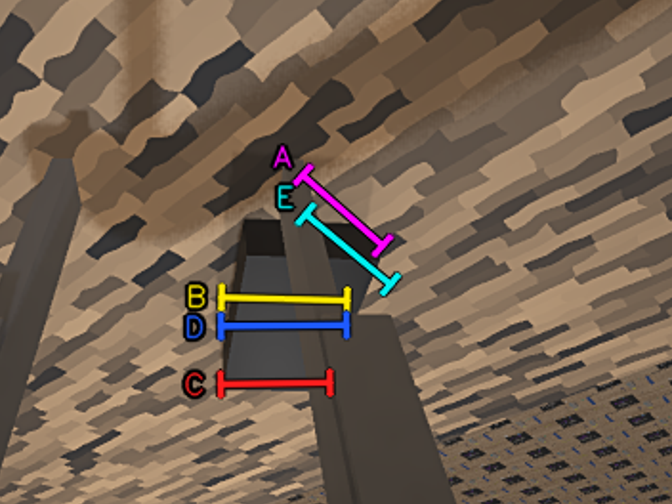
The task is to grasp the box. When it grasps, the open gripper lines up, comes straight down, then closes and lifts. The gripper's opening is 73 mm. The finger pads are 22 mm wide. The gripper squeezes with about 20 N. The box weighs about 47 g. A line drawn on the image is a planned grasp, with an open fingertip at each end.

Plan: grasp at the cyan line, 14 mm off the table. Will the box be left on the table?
Yes.
